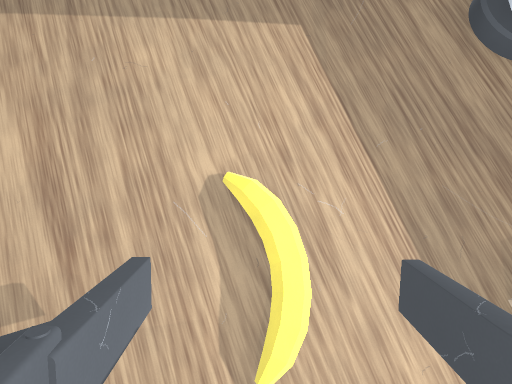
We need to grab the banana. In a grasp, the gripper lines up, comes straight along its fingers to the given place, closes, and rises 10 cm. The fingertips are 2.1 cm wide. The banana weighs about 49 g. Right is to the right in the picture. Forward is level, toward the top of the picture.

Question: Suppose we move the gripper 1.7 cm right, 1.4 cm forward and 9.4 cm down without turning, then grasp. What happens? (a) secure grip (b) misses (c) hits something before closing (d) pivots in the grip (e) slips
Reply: a
